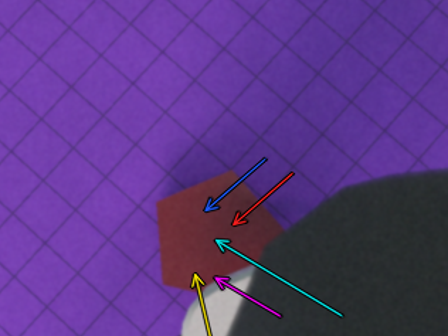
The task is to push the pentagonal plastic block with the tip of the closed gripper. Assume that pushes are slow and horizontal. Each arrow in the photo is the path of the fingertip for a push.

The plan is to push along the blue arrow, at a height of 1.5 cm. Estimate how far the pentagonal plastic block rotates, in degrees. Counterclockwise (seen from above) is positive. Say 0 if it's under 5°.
32
